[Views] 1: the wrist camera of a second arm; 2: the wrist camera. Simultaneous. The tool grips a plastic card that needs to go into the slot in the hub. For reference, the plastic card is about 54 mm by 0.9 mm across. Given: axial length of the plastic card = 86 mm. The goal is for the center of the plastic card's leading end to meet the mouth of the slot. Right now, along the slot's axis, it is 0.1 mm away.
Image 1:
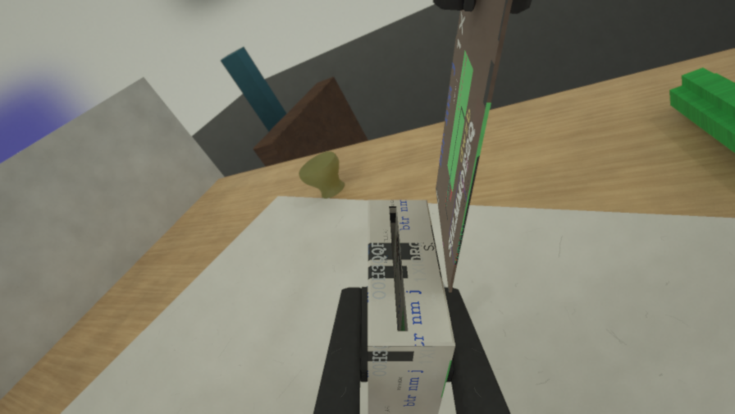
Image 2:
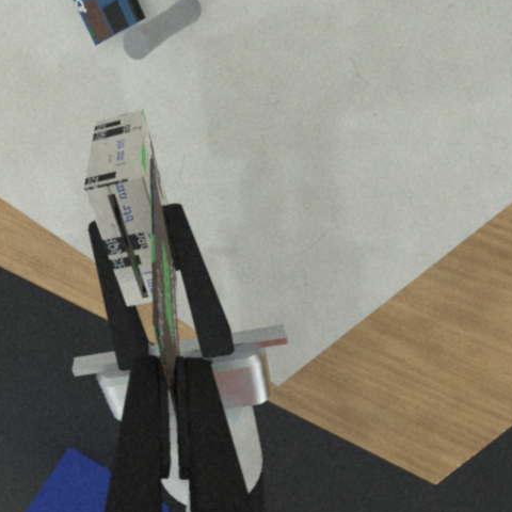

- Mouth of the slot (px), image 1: [396, 258]
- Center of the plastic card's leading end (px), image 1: [442, 233]
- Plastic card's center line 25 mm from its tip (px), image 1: [451, 175]
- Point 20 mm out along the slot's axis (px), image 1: [400, 212]
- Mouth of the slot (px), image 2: [129, 249]
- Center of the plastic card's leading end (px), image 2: [162, 218]
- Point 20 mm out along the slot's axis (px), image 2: [128, 280]
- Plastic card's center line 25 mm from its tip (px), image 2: [164, 256]
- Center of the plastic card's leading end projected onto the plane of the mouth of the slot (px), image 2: [162, 217]
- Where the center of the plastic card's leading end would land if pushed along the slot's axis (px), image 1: [442, 233]
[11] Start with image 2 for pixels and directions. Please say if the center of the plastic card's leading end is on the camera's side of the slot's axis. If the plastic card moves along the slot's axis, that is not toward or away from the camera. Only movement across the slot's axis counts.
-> Yes
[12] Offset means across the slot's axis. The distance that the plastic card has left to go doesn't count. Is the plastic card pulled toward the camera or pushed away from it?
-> pulled
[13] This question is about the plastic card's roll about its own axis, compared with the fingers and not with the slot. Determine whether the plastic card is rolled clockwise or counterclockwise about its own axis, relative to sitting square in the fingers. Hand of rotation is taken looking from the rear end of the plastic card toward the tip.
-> Counterclockwise
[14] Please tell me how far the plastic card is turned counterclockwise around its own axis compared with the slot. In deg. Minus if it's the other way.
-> -3.5
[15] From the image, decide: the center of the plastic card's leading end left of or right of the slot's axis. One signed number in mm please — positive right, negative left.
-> 13.7
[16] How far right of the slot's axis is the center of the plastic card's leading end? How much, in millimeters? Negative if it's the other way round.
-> 13.7
